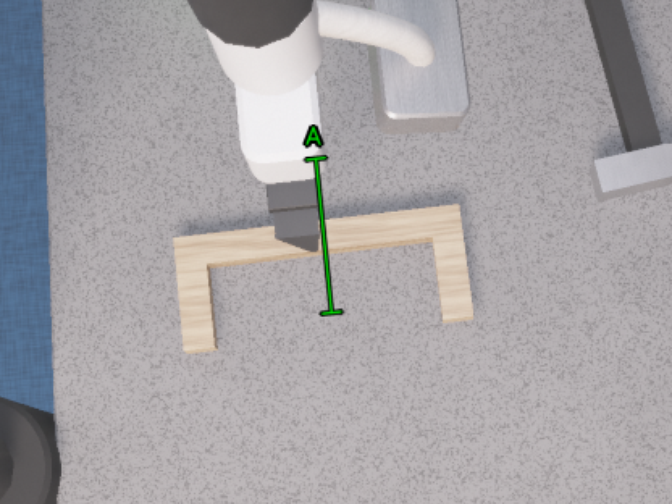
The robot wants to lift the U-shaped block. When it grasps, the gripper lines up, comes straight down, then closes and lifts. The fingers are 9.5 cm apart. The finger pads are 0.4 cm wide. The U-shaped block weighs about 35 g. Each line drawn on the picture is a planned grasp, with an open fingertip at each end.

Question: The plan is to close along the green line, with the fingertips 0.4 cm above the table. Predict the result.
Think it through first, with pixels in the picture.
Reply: Open fingertips: [315, 158] and [331, 312]
Way in: clear.
The fingers overlap it by 0.8 cm from their tips.
Width at the pads: 1.7 cm
Once gripped, the pads press on it head-on.
Weight: about 35 g
Center of mass: [321, 258], 1.3 cm horizontally from the middle of where it's gripped
The pads can hold that.
Answer: It's held firmly, and lifts cleanly.
